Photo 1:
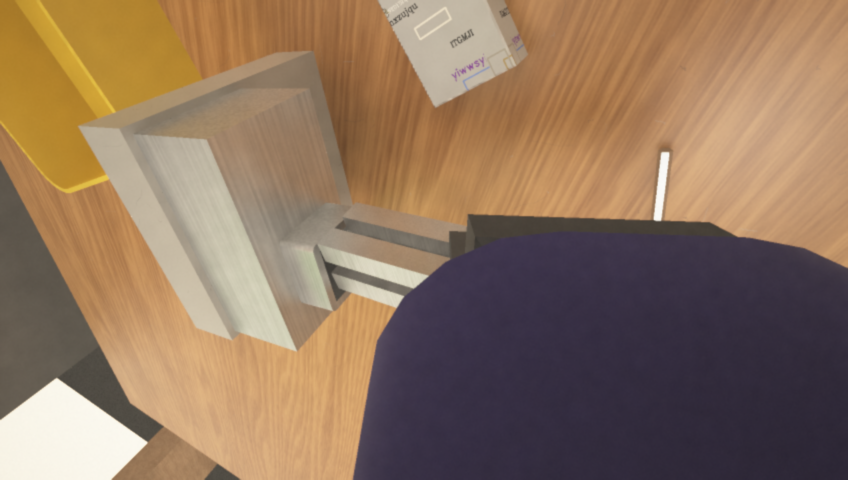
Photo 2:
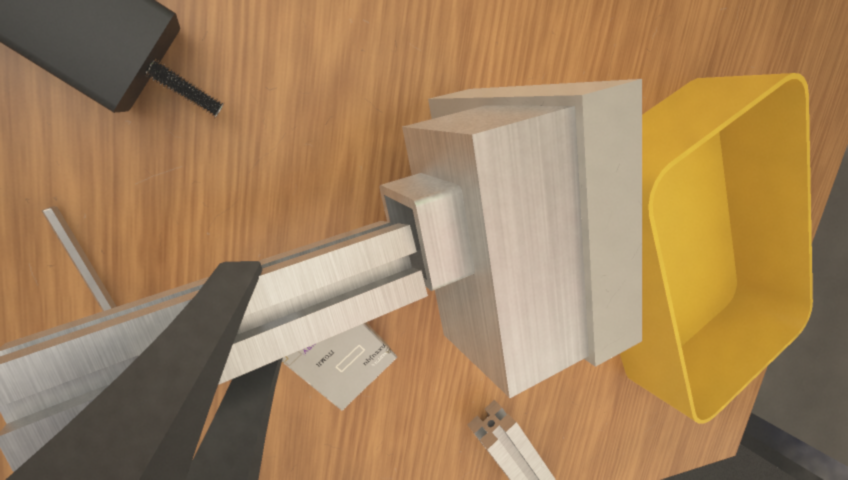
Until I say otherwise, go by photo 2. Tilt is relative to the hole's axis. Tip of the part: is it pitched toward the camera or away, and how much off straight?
Away, 4°

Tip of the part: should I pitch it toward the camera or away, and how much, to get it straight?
Toward, 4°

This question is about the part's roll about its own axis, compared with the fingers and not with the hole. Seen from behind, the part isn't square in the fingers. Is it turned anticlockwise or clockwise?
anticlockwise

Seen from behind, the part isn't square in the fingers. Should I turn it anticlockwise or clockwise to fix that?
clockwise

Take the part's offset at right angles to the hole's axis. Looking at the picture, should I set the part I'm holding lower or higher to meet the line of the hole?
higher

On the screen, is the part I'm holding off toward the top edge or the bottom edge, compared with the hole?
bottom

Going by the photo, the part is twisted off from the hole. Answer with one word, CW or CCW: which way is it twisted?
CCW

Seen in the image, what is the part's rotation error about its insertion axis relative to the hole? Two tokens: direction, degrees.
anticlockwise 9

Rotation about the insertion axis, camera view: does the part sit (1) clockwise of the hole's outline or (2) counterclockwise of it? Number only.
2

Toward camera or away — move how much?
2.1 mm toward the camera.

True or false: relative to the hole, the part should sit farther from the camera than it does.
False
